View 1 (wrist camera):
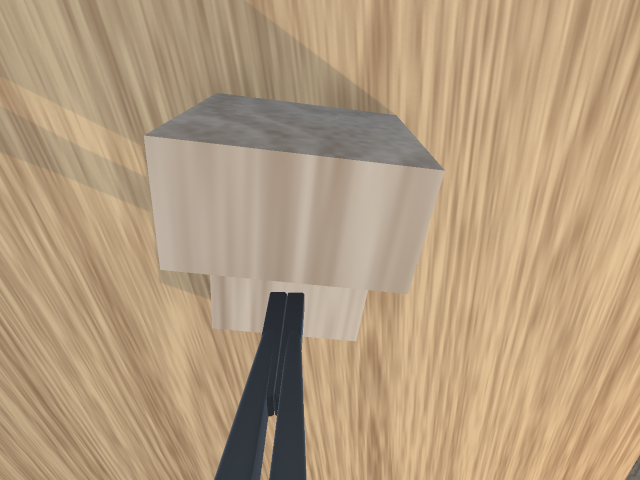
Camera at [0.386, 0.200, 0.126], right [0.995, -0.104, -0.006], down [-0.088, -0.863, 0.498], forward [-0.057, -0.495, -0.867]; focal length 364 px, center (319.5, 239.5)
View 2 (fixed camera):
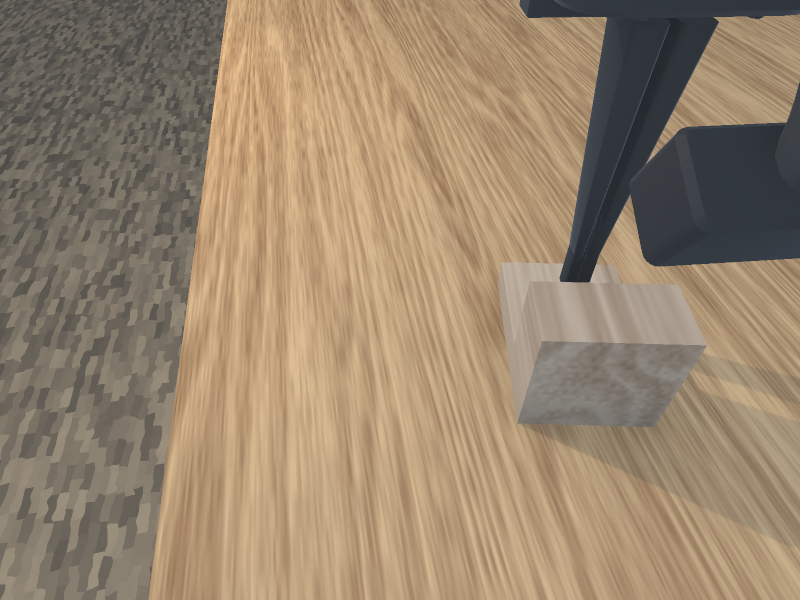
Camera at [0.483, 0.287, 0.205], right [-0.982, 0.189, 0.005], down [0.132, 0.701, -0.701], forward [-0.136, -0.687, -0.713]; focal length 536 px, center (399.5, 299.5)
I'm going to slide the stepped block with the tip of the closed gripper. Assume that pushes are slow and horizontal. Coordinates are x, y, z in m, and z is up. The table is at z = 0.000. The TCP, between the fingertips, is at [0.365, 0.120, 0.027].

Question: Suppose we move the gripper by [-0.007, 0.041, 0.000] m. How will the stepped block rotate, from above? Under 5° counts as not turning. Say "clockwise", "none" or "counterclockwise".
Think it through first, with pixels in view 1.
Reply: The push goes from [287, 301] to [244, 194].
In view 1, it goes mostly up.
The center of mass is at [295, 215]. Projected to the push's height, it's at [294, 224].
The push's line passes left of the center of mass.
Pushing up, left of the center of mass, turns it clockwise.
Answer: clockwise

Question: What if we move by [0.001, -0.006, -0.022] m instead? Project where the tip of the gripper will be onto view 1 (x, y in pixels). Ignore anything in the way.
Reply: [295, 278]

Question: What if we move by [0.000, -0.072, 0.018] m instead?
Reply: [310, 470]
